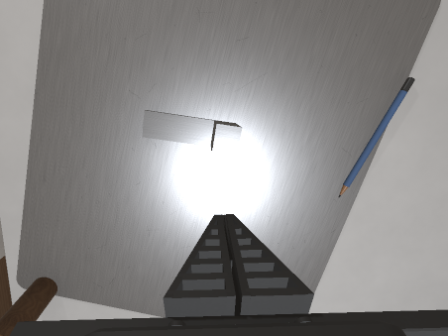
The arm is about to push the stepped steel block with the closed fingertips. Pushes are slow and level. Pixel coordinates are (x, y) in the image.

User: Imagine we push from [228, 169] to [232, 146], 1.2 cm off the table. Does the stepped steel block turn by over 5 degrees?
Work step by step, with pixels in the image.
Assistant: In the image, it goes mostly up.
The center of mass is at [206, 133].
The push's line passes right of the center of mass.
Pushing up, right of the center of mass, turns it counterclockwise.
Answer: Yes.
